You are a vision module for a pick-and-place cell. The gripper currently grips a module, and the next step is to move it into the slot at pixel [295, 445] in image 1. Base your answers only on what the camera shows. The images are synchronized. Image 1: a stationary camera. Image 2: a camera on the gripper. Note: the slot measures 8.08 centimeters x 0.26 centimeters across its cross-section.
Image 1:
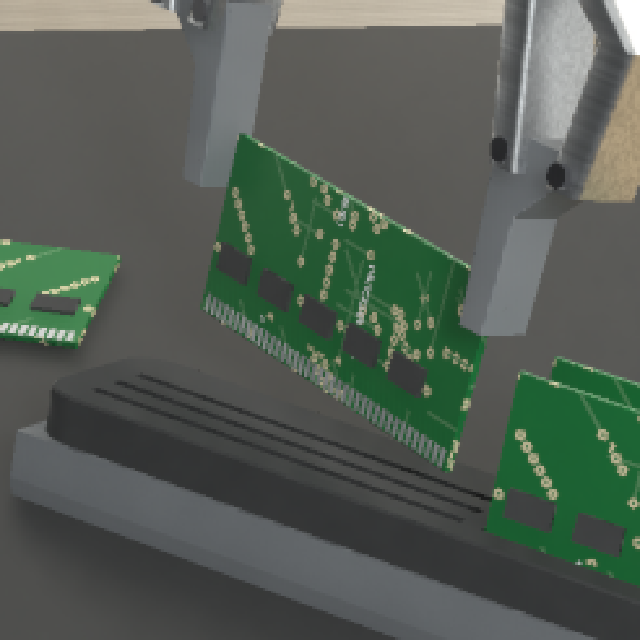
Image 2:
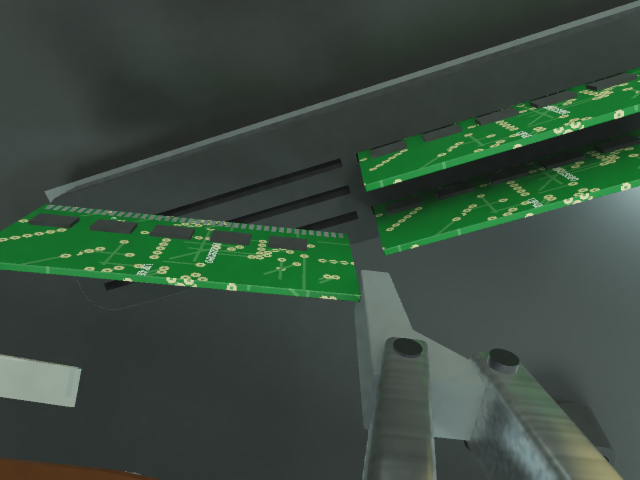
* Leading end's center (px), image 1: [320, 387]
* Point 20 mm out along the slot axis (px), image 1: [313, 346]
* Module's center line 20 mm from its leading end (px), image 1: [344, 289]
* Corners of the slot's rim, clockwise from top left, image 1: [116, 384], [123, 381], [480, 508], [474, 511]
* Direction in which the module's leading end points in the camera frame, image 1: [-0.27, 0.88, 0.38]
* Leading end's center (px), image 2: [199, 221]
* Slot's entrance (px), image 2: [216, 228]
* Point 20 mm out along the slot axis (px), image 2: [199, 256]
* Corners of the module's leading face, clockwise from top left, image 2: [53, 204], [340, 232], [339, 238], [53, 210]
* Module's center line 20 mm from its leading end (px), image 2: [182, 249]
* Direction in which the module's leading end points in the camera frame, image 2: [-0.03, -0.36, 0.93]
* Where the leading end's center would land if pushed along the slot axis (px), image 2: [208, 209]
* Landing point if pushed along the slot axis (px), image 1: [310, 439]

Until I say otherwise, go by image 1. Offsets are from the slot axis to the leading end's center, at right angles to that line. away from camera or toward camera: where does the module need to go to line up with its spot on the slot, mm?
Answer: toward camera, 5.6 mm

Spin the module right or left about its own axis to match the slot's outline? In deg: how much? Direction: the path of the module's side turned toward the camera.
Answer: Right, 24°

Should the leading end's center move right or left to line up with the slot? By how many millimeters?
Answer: Left, 2.7 mm

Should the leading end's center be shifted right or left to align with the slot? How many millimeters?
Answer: Left, 2.7 mm

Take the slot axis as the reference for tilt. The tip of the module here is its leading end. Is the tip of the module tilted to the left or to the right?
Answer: The tip is tilted to the left.

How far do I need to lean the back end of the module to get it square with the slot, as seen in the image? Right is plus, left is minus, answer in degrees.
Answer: -3°

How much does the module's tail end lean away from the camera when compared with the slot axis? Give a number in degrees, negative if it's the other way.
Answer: -1

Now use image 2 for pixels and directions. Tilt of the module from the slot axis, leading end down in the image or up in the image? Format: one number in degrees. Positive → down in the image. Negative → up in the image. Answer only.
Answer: 1

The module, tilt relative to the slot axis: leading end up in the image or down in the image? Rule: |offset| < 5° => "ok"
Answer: ok
